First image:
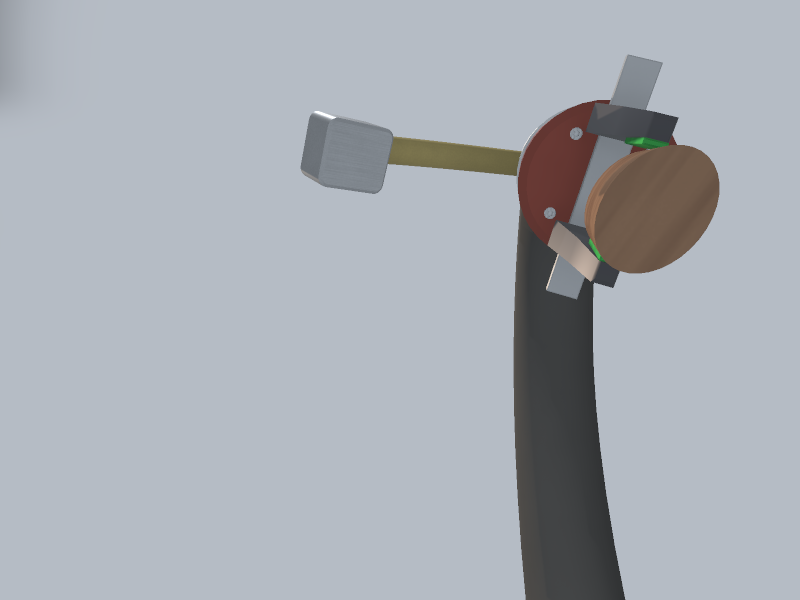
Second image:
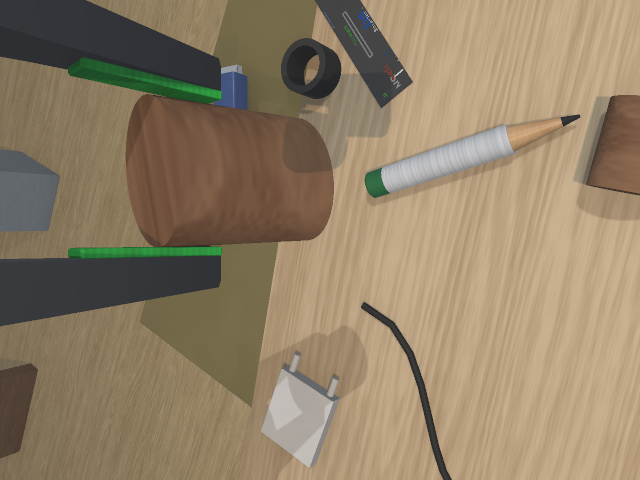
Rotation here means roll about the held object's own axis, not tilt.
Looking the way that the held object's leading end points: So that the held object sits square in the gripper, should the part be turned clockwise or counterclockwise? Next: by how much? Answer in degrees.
Clockwise, 17°
